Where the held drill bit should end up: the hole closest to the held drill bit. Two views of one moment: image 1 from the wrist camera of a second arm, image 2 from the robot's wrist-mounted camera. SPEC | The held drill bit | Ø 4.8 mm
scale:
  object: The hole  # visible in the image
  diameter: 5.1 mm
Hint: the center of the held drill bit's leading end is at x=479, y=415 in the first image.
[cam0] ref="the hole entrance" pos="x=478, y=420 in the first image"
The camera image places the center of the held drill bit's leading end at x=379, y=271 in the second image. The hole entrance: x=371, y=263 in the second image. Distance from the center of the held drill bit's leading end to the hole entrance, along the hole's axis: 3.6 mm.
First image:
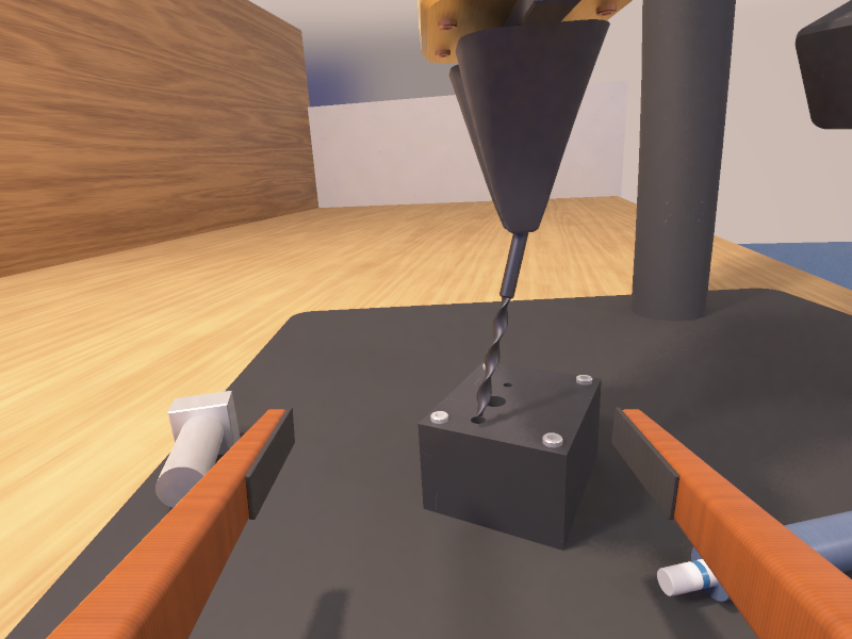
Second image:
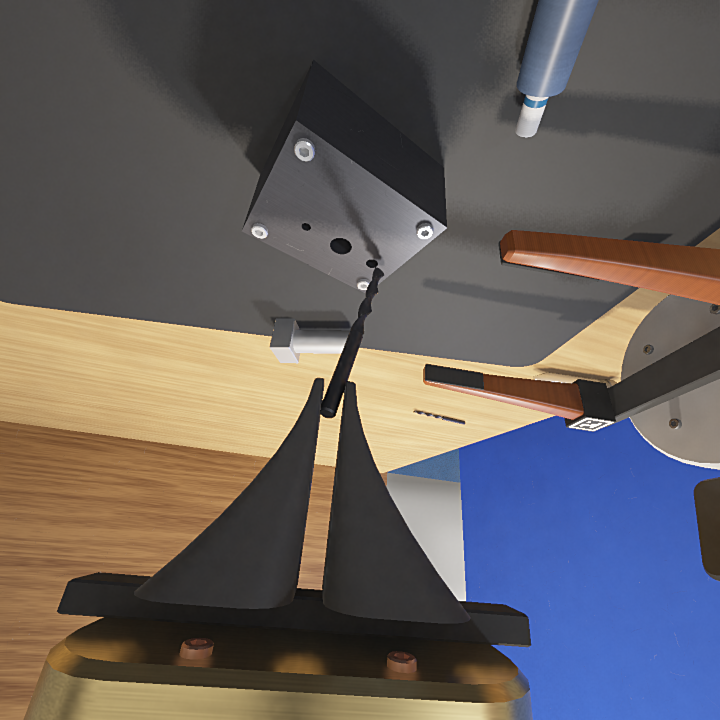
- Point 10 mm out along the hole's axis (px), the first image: x=477, y=393
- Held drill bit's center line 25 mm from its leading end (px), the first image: x=496, y=341
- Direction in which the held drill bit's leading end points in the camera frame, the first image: [-0.21, 0.97, 0.10]
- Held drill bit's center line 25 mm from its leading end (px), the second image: x=365, y=308
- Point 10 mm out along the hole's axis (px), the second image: x=370, y=282
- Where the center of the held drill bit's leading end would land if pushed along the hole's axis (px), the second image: x=380, y=264
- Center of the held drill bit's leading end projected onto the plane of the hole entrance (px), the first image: x=479, y=424
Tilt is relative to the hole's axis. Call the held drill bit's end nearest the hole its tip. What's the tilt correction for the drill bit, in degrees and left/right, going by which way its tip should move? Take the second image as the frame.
9° left
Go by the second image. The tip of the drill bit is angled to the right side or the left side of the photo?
It is angled to the right side.
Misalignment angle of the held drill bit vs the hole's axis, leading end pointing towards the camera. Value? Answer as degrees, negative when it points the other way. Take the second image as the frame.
-16
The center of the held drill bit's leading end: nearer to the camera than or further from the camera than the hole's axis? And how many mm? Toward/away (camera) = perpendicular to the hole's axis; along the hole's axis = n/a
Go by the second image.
0 mm
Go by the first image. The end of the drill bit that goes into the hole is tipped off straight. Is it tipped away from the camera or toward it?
toward
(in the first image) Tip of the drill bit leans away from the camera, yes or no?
No
